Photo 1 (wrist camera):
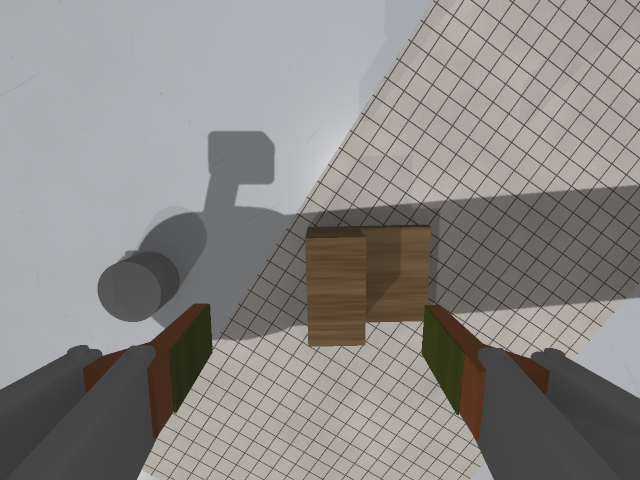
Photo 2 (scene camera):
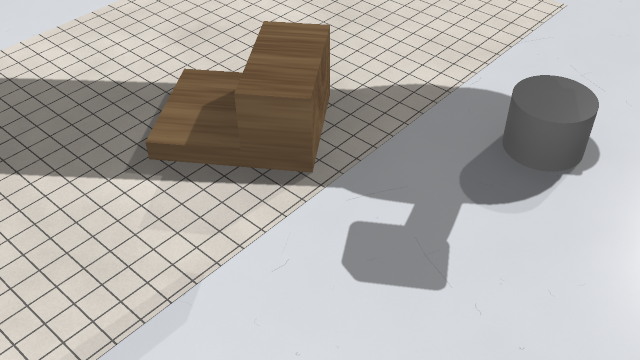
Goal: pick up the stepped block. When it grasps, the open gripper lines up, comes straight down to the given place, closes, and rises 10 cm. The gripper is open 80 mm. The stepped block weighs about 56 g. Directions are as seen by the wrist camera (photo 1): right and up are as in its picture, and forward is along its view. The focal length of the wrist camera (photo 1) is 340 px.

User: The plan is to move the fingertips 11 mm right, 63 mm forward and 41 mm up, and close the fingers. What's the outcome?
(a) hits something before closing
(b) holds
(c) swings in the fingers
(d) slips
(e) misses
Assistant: b

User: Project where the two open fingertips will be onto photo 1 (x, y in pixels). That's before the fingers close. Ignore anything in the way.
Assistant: (267, 226) and (409, 227)

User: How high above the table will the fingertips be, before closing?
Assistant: 17 mm

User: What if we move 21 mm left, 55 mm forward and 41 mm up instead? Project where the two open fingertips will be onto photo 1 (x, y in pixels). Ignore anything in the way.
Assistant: (205, 225) and (354, 226)

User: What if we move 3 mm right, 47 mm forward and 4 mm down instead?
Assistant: (246, 313) and (401, 314)

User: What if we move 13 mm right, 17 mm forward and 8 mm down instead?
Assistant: (253, 336) and (439, 337)

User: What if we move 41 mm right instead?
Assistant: (320, 328) and (531, 329)

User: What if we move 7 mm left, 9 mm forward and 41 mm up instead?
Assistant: (201, 221) and (398, 223)

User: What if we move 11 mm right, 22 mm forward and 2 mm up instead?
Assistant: (252, 309) and (433, 311)

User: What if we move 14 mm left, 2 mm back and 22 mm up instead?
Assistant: (171, 270) and (386, 272)
